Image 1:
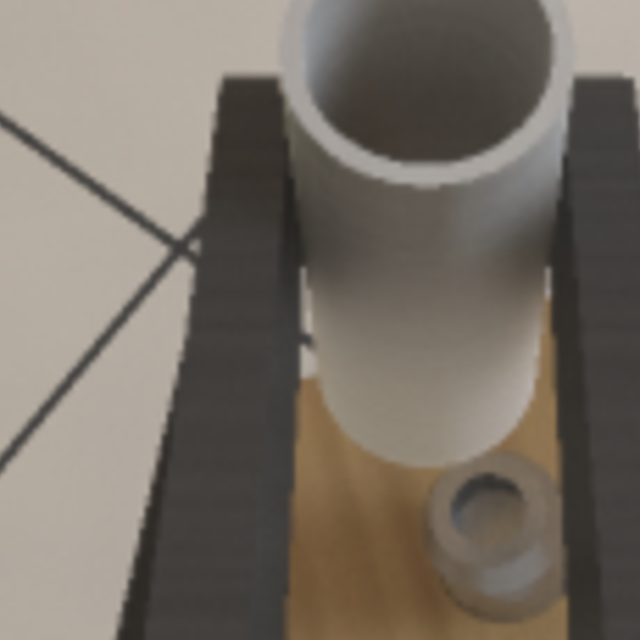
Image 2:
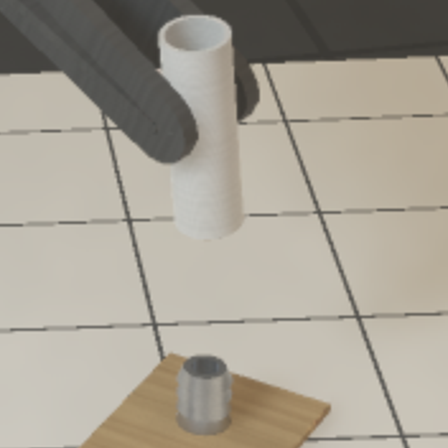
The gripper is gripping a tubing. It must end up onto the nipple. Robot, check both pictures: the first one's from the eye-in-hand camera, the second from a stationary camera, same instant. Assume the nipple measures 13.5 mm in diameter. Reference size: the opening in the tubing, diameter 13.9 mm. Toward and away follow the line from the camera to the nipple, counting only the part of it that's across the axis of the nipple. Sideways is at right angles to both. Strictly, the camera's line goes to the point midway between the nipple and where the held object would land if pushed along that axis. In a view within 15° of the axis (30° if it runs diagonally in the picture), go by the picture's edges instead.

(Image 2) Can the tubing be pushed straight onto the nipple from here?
Not yet. Swing the tubing's tail end 5° right and 6° away from the camera, pivoting on its lower end. Then slide it straight on.
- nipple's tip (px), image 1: (488, 510)
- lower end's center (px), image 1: (427, 363)
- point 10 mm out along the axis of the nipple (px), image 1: (475, 479)
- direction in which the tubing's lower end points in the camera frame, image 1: [0.00, 0.41, 0.91]
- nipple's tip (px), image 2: (205, 366)
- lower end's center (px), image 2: (209, 220)
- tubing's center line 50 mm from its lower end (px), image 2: (195, 43)
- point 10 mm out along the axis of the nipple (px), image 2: (206, 332)
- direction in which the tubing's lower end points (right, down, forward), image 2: [0.15, 0.85, 0.50]
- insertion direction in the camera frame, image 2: [0.05, 0.90, 0.43]
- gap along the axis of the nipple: 4.15 cm
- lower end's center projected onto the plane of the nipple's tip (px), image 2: (204, 366)
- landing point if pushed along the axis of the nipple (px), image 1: (488, 511)
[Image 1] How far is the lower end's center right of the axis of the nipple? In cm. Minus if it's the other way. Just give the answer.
0.00
